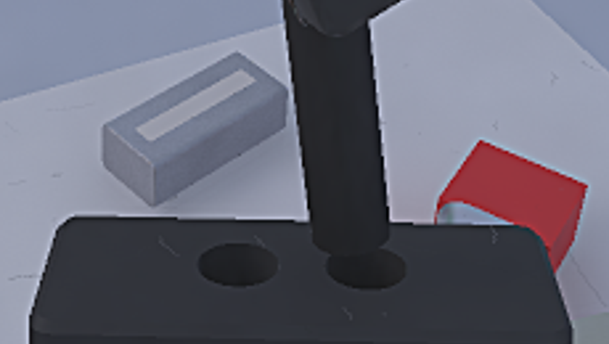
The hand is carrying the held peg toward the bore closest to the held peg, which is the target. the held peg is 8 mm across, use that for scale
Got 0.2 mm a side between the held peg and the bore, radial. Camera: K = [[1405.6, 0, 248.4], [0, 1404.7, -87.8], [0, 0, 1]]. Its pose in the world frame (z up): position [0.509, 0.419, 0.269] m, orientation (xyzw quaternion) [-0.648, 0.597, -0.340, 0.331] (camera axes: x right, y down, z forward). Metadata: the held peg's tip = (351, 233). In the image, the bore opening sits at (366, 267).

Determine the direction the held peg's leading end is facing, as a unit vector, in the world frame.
[-0.24, -0.18, -0.95]

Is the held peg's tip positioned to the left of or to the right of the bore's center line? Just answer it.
Left

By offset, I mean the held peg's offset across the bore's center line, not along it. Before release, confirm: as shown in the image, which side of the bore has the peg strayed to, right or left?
Left

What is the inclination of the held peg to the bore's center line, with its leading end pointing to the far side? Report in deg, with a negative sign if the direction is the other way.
2

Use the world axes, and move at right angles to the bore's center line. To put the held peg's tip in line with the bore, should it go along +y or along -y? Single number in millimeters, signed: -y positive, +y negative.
1.7

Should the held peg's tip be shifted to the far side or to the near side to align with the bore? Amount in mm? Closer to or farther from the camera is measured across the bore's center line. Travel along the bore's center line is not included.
1.8 mm to the far side

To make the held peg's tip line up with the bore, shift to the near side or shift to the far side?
Far side

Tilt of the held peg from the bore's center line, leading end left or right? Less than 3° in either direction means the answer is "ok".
Right

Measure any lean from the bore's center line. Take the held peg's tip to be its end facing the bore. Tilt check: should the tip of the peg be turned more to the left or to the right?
left
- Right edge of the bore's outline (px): (407, 269)
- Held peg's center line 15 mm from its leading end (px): (335, 98)
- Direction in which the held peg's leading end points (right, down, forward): [0.12, 0.94, 0.32]

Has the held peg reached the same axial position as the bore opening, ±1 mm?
No
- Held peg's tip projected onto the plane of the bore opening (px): (349, 275)
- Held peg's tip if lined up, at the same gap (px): (367, 225)
